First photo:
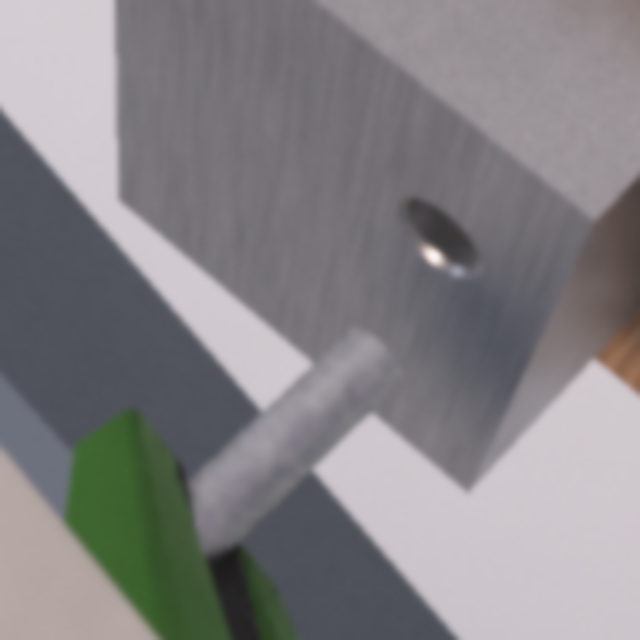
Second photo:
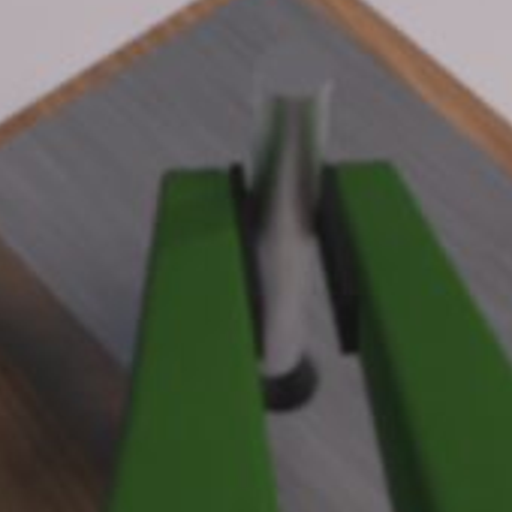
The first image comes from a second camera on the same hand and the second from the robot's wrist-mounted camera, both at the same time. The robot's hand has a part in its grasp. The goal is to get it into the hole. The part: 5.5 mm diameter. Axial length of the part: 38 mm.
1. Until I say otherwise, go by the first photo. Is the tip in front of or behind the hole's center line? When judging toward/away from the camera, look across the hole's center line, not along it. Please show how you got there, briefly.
The first photo: tip at [375, 356], hole at [439, 238]
The second photo: tip at [269, 349], hole at [277, 376]
Let g be the gap along the axis, d the offset away from the first photo's camera, and s the offset to the right in the first photo
s ≈ 2.7 mm
In the first photo it looks 9.2 mm out along the axis: 0.92 g + 0.4 d = 9.2
In the second photo it looks 2.4 mm out along the axis: 0.51 g + 0.74 d - 0.43 s = 2.4
Solving: g = 11.3 mm, d = -3.0 mm
Final answer: In front
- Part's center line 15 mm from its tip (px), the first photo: [232, 492]
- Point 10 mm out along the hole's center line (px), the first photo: [352, 328]
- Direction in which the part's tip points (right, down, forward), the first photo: [0.71, -0.67, 0.20]
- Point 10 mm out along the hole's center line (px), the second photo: [278, 319]
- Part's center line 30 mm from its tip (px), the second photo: [288, 138]
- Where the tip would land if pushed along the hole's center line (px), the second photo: [269, 414]
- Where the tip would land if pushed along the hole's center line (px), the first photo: [477, 250]
